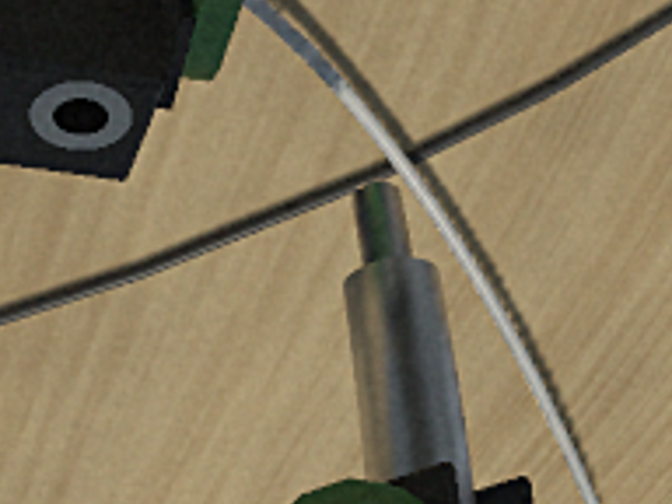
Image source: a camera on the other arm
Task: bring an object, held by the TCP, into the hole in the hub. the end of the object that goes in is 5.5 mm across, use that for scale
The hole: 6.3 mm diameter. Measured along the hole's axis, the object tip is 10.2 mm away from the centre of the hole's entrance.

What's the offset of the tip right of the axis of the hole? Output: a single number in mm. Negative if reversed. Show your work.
Tip at (374, 190), hole at (80, 116)
Gap along the axis ≈ 10.2 mm
Pushed straight in, it lands at (360, 118)
Its miss has a component of 279.6 px right
Scale that way ≈ 8.91 px/mm
Offset = 279.6 / 8.91 = 31.4 mm
Answer: 31.4
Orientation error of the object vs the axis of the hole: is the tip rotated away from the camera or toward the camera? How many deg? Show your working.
Tip at (374, 190)
20 mm back along its center line: (404, 364)
If it were straight, that would be at (403, 358)
The difference has a component of 6.6 px away from the camera
At about 4.76 px/mm, that's 6.6 / 4.76 = 1.4 mm
Its rear end leans asin(1.4 / 20) = 4° that way, so its tip points toward the camera
Answer: 4° toward
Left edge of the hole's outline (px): (53, 119)
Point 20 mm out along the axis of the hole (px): (77, 267)
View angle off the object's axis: 58°
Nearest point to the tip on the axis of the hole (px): (79, 188)
